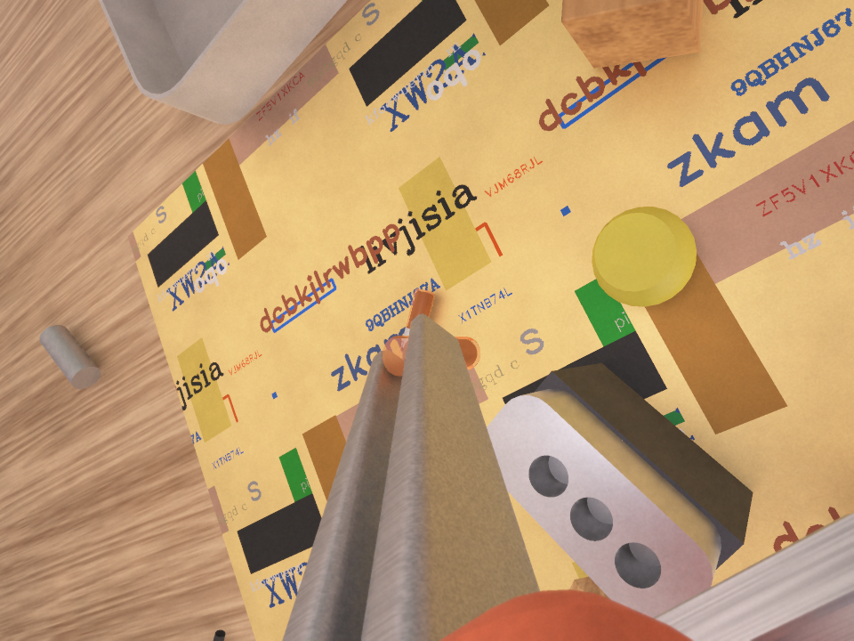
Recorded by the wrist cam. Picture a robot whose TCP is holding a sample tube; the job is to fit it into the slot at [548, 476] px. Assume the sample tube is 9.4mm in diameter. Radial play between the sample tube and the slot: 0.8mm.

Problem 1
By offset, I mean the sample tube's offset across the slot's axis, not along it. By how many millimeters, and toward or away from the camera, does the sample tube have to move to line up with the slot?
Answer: 12 mm toward the camera.
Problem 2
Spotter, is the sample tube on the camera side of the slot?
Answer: No
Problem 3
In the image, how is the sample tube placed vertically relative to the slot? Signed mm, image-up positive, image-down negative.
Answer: +38 mm
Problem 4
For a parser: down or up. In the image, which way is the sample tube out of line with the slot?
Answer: up
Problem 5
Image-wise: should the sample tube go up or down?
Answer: Down
